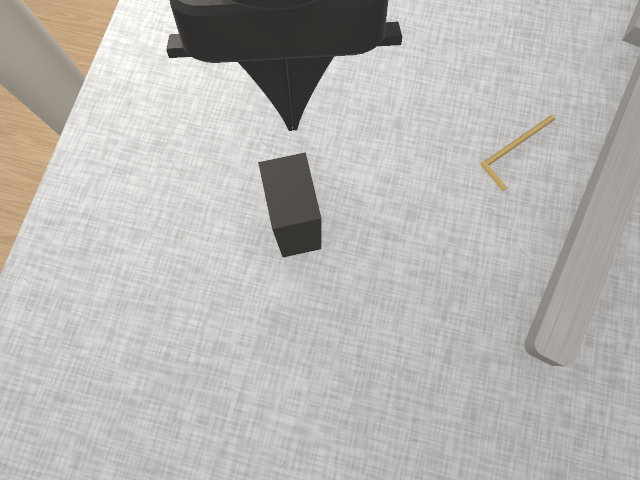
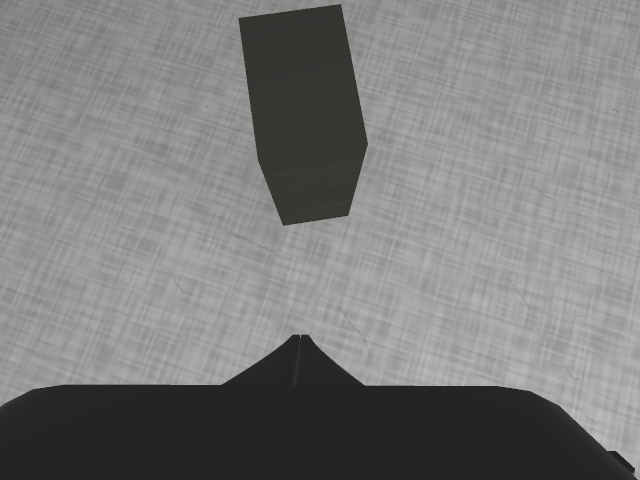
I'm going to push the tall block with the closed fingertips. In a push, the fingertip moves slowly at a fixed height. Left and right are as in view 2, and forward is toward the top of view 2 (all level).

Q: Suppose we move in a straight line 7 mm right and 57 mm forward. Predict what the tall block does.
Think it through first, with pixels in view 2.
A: The push goes from [300, 358] to [322, 196].
In view 2, it goes mostly up.
The center of mass is at [305, 139]. Projected to the push's height, it's at [307, 165].
The push's line passes right of the center of mass.
Pushing up, right of the center of mass, turns it counterclockwise.
Answer: It slides, and turns counterclockwise by about 10° (seen from above).

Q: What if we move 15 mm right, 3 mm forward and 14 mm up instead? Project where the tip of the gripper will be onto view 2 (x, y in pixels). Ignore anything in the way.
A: [346, 351]

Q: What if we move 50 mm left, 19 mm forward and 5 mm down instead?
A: [161, 301]

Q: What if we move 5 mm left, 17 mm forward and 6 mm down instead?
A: [287, 309]
